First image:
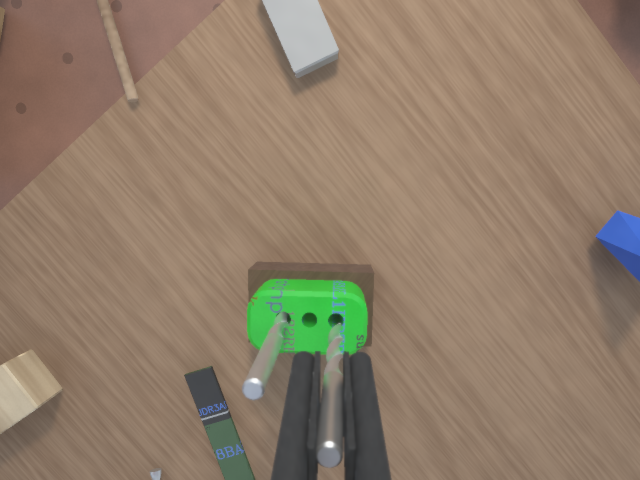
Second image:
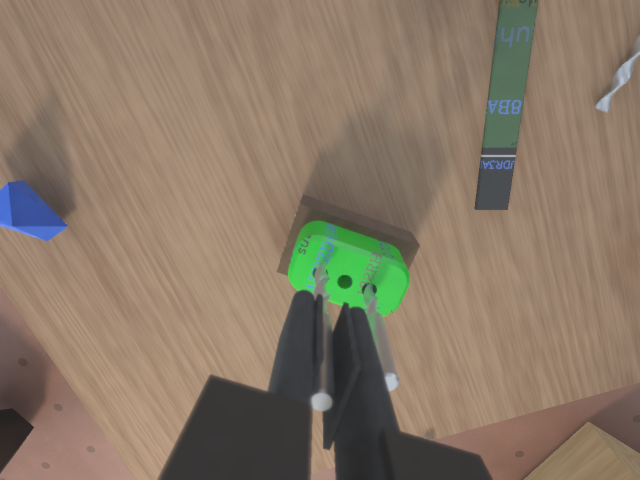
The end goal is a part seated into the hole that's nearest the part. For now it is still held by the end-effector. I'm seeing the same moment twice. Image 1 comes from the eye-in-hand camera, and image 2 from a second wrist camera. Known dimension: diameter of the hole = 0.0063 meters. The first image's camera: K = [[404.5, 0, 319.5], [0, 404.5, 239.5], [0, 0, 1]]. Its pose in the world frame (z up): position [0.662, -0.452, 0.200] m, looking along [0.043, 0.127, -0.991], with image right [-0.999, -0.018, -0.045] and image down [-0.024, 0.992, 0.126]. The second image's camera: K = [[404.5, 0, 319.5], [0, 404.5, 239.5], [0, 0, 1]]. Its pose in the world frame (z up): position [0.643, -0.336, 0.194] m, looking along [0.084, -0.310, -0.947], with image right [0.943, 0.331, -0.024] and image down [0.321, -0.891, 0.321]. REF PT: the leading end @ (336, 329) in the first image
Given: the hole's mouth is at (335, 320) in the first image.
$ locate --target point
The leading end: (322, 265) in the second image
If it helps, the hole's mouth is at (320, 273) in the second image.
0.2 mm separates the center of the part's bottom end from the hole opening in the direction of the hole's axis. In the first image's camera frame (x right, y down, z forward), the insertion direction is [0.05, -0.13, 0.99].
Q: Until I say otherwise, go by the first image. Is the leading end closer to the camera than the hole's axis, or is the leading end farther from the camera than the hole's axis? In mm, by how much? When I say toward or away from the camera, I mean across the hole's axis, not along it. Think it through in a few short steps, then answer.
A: The first image: leading end at (336, 329), hole at (335, 320)
The second image: leading end at (322, 265), hole at (320, 273)
Let g be the gap along the axis, d the offset away from the first image's camera, and s the offset to the right in the first image
s ≈ 0.3 mm
In the first image it looks 3.5 mm out along the axis: 0.32 g + 0.95 d = 3.5
In the second image it looks -3.2 mm out along the axis: 0.4 g - 0.88 d - 0.25 s = -3.2
Solving: g = 0.2 mm, d = 3.6 mm
Final answer: farther, 3.6 mm

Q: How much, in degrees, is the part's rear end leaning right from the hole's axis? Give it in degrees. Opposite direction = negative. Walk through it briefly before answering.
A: Leading end at (336, 329)
50 mm back along its center line: (332, 391)
If it were straight, that would be at (335, 390)
The difference has a component of 2.8 px left
At about 3.55 px/mm, that's 2.8 / 3.55 = 0.8 mm
Its rear end leans asin(0.8 / 50) = 1° that way, so its leading end points right
Final answer: -1
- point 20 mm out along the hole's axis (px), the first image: (335, 339)
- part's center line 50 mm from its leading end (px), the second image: (321, 332)
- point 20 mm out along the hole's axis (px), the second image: (318, 295)
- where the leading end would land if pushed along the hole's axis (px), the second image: (322, 265)
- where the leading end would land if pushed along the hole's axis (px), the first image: (336, 329)
